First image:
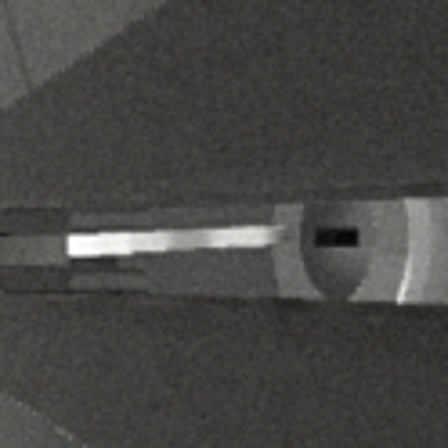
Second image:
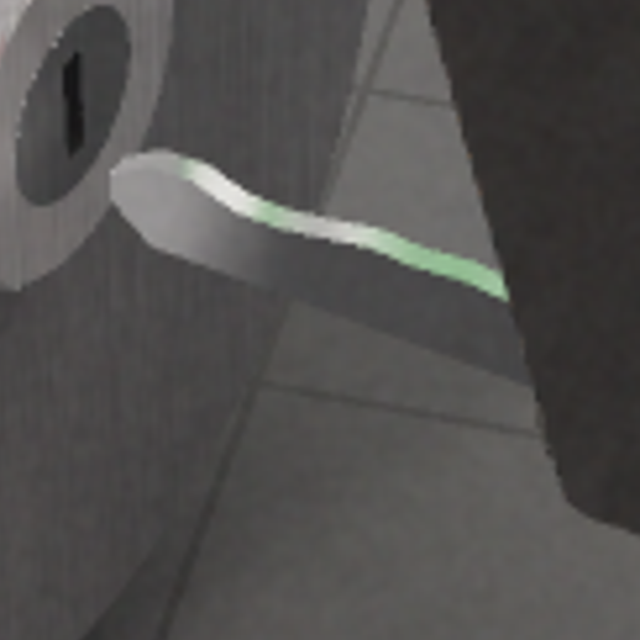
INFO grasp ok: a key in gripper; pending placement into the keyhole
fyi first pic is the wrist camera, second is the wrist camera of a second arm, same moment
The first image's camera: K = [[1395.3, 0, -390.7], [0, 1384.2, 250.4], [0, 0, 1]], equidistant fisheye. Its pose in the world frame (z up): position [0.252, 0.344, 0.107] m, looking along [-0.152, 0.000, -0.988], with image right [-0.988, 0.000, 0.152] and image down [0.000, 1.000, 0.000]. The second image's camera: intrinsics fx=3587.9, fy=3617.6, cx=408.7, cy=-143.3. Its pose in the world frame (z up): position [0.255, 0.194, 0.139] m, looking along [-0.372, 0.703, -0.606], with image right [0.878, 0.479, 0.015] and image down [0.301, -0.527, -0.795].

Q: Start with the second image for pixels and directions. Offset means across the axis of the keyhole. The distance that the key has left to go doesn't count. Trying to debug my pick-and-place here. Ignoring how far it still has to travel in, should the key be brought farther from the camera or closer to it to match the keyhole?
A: Closer

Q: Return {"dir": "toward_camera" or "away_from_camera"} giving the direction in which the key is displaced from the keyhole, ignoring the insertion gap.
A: {"dir": "away_from_camera"}

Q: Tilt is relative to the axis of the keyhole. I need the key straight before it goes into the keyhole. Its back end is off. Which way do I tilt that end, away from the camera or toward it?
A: Toward the camera.

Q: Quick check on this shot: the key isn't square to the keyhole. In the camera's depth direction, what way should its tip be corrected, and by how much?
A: Away from the camera, 2.4°
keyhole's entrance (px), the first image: (336, 237)
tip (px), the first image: (287, 234)
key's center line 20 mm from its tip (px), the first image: (137, 242)
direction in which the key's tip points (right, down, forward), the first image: [0.99, -0.05, 0.14]
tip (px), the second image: (117, 178)
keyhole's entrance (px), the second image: (73, 105)
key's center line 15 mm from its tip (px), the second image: (317, 252)
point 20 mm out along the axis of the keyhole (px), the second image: (335, 207)
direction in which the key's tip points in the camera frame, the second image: [-0.90, -0.29, 0.33]
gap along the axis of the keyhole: 4 mm
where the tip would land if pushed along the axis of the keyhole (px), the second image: (73, 161)
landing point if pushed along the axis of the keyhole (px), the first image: (311, 234)
